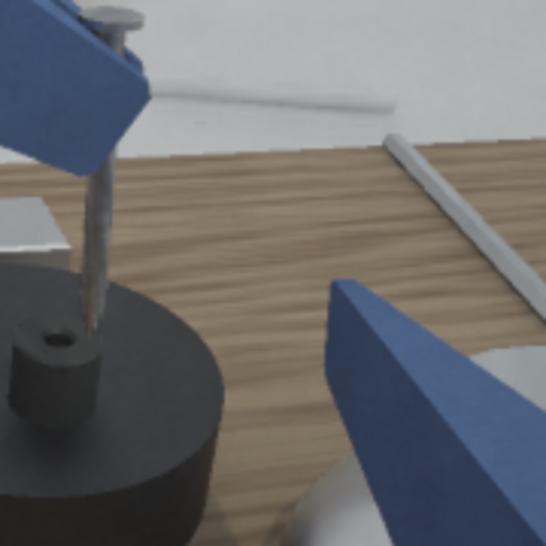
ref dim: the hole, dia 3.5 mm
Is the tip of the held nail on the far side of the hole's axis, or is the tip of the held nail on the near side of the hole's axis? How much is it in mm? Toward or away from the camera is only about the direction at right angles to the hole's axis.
Near side, 9.7 mm
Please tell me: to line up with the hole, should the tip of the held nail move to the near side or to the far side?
Far side
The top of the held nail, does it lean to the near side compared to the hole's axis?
No
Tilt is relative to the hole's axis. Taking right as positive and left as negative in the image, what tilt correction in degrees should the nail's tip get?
-2°
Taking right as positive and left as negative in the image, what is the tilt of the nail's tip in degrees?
2°
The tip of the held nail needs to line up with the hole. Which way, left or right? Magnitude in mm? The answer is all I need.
Left, 3.8 mm
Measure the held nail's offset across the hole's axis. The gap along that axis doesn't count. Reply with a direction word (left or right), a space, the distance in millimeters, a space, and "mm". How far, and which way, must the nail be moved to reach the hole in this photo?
left 3.8 mm
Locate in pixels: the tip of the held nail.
[89, 338]
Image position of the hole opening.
[58, 337]
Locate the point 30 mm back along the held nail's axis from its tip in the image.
[106, 96]
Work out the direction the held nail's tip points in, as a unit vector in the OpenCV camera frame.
[-0.04, 0.94, 0.35]
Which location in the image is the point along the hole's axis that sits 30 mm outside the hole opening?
[82, 120]
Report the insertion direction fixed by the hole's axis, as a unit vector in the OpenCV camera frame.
[-0.08, 0.92, 0.39]
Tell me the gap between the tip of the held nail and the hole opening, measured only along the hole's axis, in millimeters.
6.6 mm
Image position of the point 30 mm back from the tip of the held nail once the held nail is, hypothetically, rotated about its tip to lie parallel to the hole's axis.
[118, 100]
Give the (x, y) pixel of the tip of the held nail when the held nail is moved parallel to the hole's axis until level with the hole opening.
[84, 385]
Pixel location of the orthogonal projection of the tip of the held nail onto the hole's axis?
[63, 292]
